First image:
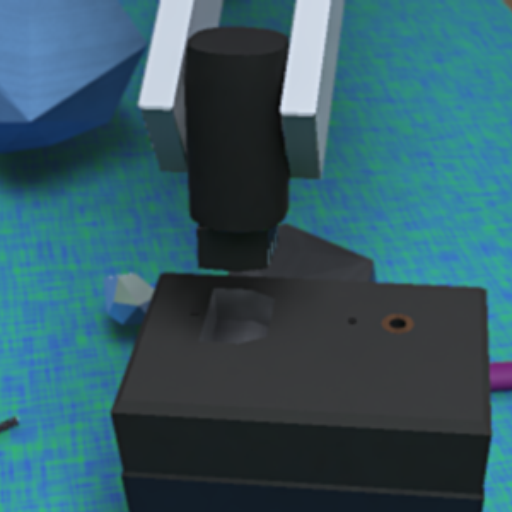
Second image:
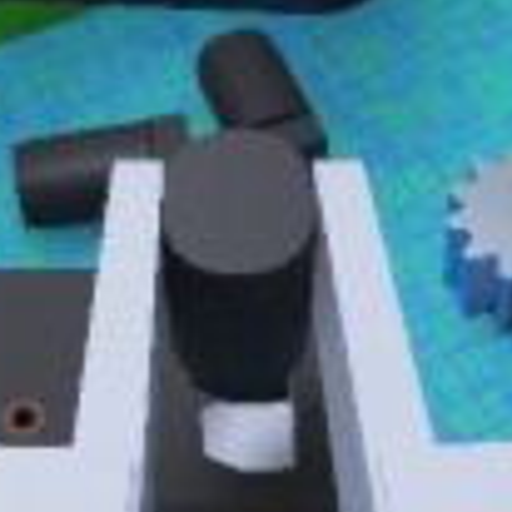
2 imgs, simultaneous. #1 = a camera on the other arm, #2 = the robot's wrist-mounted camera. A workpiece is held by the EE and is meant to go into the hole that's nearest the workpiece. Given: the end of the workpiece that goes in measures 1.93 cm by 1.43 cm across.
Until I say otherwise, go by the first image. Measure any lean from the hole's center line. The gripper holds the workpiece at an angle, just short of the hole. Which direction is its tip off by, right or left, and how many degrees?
Left, 4 degrees

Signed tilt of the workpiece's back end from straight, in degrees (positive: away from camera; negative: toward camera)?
+9°

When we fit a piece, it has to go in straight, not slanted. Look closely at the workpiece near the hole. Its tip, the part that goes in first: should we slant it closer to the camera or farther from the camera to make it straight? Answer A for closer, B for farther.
B

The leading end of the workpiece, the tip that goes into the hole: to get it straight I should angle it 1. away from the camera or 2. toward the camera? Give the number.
1

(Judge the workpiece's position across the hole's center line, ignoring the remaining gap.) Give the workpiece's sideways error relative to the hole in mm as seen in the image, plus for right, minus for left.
+1.4 mm

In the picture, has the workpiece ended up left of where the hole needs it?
No

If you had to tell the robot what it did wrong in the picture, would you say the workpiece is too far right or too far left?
I'd say it's too far right.

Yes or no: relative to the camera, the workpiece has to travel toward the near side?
No

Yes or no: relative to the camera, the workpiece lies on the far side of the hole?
No

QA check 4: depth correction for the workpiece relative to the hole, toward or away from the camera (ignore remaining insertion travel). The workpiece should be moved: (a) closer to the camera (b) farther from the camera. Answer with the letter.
b
